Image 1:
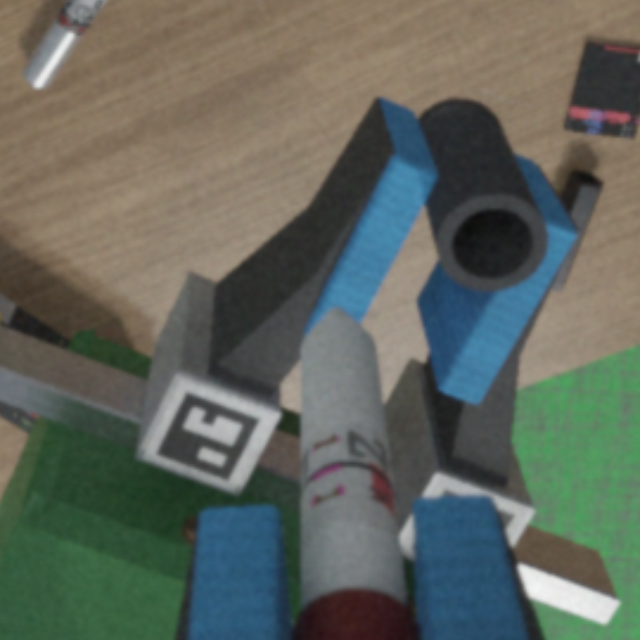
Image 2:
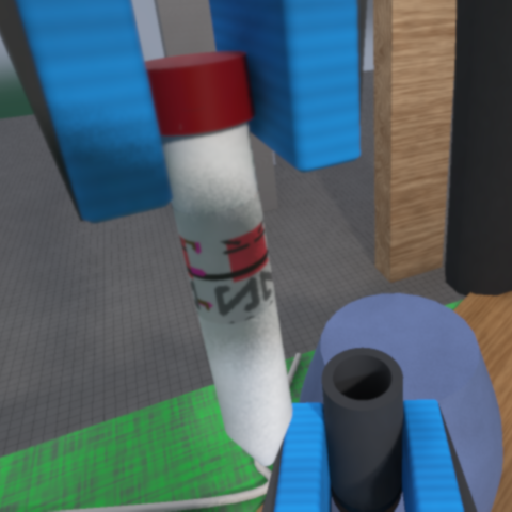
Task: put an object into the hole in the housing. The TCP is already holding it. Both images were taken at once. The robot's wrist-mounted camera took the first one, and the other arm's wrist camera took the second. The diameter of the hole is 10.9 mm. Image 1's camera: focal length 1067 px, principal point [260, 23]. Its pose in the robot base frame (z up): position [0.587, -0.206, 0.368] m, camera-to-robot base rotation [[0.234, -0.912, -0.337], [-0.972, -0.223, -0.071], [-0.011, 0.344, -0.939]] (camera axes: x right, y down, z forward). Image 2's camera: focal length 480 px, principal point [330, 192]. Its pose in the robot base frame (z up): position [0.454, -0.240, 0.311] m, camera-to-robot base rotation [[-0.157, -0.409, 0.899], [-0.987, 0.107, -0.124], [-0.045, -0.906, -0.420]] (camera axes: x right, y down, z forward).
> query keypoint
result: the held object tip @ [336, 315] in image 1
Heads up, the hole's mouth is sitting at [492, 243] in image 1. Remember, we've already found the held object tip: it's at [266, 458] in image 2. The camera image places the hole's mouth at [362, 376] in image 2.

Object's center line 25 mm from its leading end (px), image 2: [240, 324]
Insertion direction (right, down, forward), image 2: [0.05, 0.91, 0.42]
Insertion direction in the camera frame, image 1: [0.02, -0.34, 0.94]
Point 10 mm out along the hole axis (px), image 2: [360, 334]
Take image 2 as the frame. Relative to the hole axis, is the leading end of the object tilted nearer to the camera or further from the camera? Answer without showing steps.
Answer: Nearer
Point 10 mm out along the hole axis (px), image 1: [507, 286]
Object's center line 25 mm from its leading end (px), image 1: [344, 436]
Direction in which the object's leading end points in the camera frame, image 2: [0.09, 0.92, 0.38]
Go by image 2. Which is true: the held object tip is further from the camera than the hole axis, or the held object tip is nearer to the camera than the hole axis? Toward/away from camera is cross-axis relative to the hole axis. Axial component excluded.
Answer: Nearer
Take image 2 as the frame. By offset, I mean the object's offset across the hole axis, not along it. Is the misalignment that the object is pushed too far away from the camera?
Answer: No
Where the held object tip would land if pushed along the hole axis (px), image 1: [335, 305]
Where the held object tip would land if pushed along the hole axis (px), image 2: [268, 467]
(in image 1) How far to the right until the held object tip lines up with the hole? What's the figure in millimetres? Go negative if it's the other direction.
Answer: 22.6
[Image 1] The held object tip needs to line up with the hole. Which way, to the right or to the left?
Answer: Right
